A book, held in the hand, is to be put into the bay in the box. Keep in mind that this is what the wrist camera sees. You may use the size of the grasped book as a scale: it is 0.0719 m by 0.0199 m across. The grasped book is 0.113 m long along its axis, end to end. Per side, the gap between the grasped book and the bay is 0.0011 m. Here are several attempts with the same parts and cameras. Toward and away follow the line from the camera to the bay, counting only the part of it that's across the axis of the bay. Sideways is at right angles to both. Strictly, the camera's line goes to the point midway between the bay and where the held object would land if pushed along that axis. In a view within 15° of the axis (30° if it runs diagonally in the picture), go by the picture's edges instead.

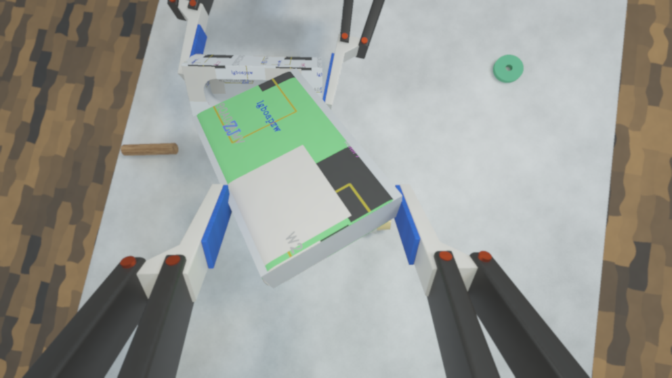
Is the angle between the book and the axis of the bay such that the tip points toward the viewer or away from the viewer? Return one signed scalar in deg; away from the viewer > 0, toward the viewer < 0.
-2
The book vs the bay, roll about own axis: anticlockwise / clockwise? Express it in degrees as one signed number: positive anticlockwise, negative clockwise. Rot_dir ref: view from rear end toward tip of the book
16
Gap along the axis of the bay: 26 mm

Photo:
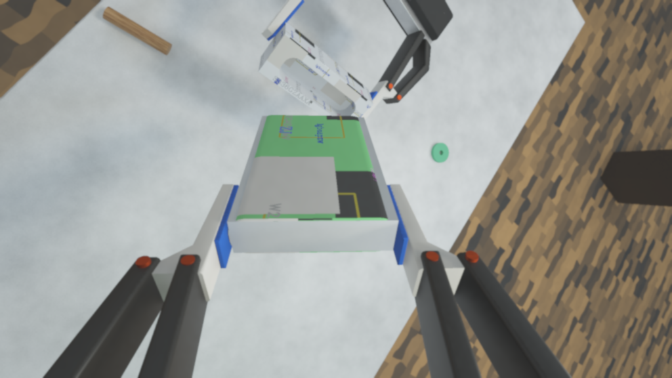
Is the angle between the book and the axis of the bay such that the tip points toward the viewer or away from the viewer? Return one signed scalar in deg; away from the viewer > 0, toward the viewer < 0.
10
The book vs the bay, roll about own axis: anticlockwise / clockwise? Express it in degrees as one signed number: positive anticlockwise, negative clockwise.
38
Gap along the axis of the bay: 56 mm

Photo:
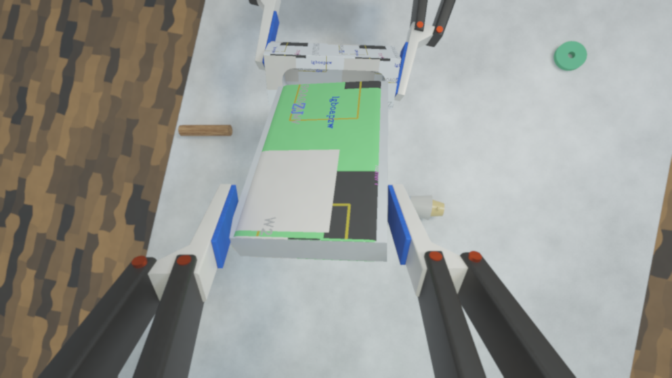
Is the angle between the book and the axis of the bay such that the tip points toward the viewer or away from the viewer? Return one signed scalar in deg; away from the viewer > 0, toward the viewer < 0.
-13
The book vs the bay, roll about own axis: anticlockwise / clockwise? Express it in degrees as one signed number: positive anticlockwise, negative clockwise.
9
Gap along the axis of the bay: 24 mm

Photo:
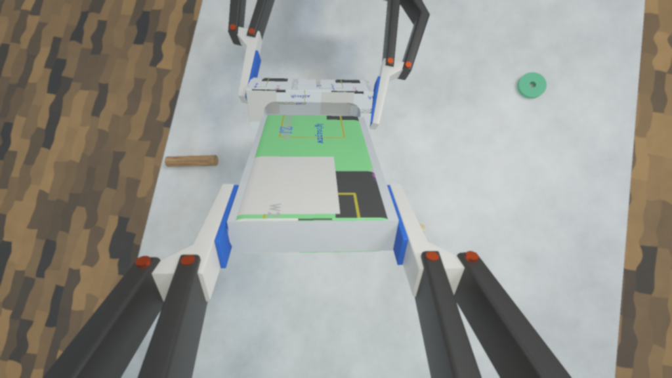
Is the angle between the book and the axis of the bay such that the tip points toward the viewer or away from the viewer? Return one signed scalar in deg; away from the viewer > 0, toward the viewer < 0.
0
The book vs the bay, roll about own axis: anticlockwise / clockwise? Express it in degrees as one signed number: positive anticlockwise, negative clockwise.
0
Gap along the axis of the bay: 23 mm
